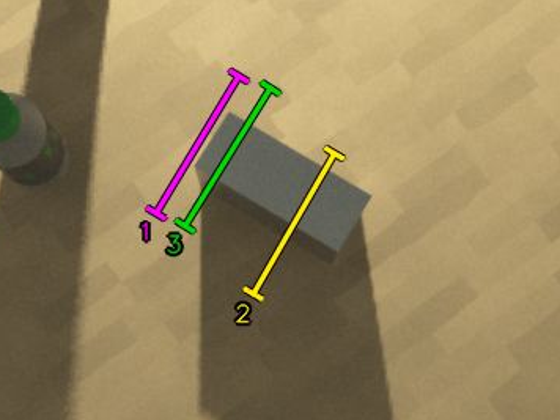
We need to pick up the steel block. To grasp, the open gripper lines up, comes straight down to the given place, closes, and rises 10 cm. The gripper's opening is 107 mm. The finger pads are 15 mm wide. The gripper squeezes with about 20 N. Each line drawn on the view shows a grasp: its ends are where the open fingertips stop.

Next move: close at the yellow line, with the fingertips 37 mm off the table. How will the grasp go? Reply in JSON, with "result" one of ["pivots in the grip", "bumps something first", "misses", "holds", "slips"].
{"result": "pivots in the grip"}
